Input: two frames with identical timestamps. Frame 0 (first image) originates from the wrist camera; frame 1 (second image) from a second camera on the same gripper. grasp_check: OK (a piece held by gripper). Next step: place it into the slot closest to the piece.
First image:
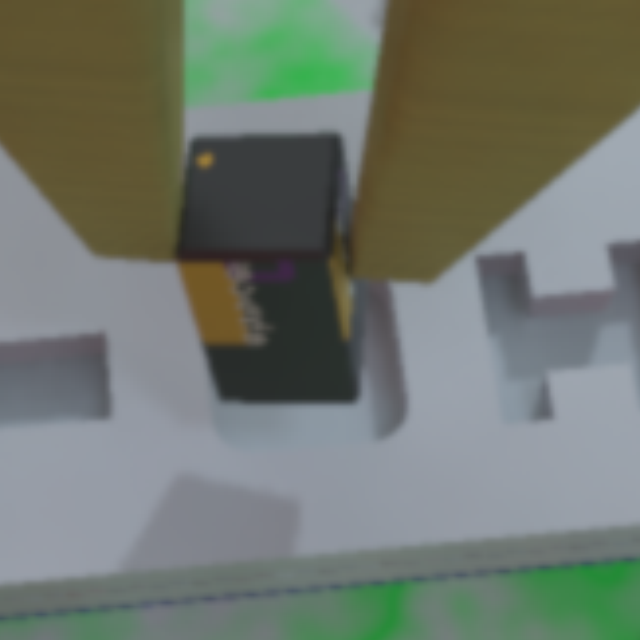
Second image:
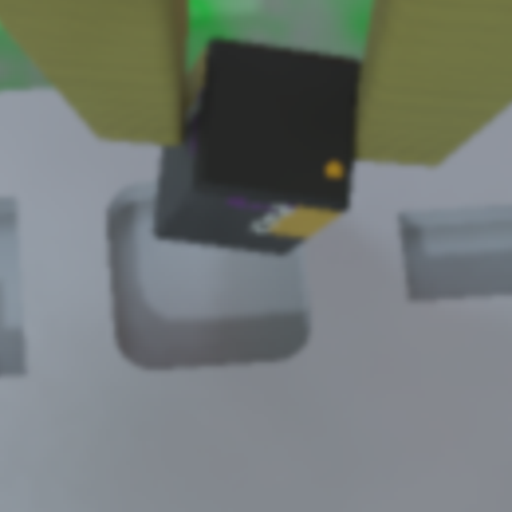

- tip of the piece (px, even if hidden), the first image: [294, 346]
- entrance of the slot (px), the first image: [303, 356]
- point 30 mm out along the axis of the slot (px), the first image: [307, 229]
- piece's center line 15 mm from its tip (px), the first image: [274, 262]
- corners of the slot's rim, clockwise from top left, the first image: [198, 278], [388, 260], [414, 437], [215, 456]
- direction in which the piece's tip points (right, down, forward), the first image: [0.18, 0.53, 0.83]
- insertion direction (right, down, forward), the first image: [0.05, 0.40, 0.92]
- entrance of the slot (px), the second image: [208, 270]
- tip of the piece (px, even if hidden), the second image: [226, 180]
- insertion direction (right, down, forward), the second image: [-0.03, 0.31, 0.95]
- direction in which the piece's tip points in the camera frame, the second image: [-0.15, 0.16, 0.97]
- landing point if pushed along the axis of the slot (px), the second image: [219, 225]
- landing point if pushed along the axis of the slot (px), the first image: [293, 400]
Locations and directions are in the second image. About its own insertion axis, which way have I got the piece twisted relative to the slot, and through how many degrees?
Clockwise, through 10.1 degrees.
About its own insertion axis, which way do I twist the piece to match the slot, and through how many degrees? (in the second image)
Counterclockwise, through 10.1 degrees.
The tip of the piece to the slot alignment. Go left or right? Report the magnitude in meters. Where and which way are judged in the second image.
0.001 m left
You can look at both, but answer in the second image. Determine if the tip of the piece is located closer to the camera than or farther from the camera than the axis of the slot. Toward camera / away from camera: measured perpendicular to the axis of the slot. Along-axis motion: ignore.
farther
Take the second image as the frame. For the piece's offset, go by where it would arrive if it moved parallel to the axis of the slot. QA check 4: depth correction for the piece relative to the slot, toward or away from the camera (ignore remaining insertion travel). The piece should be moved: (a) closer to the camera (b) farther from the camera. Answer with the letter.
a
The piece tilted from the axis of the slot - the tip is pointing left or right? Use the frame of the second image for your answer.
left
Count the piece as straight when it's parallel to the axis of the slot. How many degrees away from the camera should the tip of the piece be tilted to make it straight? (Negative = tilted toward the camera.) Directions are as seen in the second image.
-7.4°
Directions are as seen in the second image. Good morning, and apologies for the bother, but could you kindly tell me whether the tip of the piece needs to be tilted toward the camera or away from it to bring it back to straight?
Toward
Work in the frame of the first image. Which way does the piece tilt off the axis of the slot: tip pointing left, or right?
right
